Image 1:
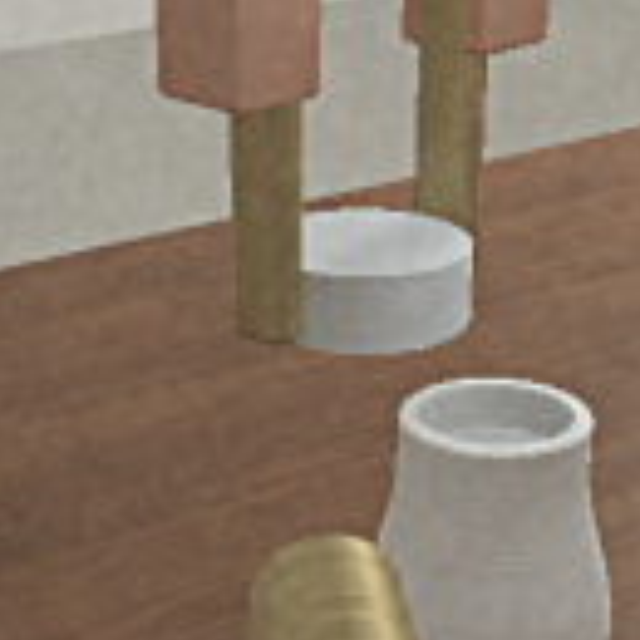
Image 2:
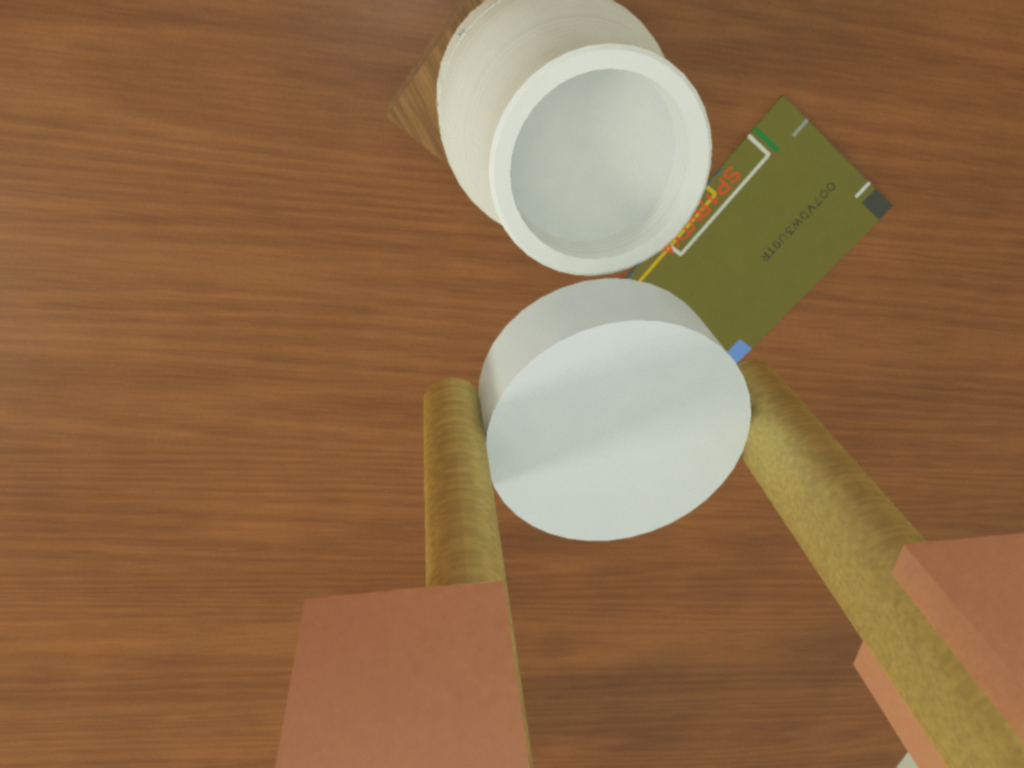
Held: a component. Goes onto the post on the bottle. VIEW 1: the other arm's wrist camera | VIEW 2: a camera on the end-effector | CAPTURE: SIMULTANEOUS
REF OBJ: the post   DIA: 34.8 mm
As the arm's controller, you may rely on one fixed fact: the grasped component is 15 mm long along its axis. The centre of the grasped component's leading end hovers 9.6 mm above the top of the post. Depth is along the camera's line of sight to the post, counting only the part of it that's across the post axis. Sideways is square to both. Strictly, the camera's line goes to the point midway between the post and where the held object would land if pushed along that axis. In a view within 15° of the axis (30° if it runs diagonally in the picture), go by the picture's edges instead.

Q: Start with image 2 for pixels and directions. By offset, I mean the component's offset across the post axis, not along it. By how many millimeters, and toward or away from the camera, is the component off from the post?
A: 28.2 mm away from the camera.

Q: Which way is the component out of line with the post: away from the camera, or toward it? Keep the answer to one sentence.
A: It is out of line away from the camera.
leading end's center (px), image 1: (363,316)
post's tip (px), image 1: (495,413)
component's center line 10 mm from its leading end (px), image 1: (364,265)
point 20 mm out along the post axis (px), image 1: (500,307)
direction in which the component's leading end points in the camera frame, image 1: [0.00, 0.89, 0.46]
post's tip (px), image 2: (602,170)
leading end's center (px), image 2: (597,389)
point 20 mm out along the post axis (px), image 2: (639,210)
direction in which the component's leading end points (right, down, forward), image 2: [-0.12, -0.52, 0.85]
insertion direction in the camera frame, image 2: [-0.12, -0.52, 0.85]
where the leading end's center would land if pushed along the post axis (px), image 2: (585,361)
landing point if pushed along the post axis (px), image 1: (362,364)
